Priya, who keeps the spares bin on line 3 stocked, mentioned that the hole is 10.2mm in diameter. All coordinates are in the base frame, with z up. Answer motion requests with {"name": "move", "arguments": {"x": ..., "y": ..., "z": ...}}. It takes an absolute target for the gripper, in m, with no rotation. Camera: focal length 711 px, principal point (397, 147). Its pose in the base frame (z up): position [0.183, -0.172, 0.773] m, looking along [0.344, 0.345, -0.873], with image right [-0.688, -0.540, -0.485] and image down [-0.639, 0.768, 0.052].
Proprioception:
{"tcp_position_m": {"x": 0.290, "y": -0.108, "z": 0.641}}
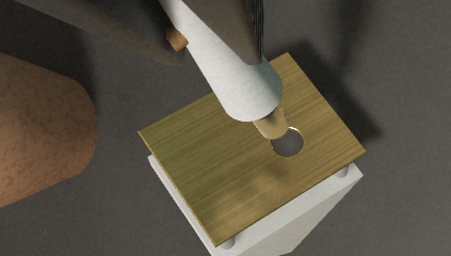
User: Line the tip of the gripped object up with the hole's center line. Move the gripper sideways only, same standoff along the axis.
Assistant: {"name": "move", "arguments": {"x": 0.290, "y": -0.111, "z": 0.638}}
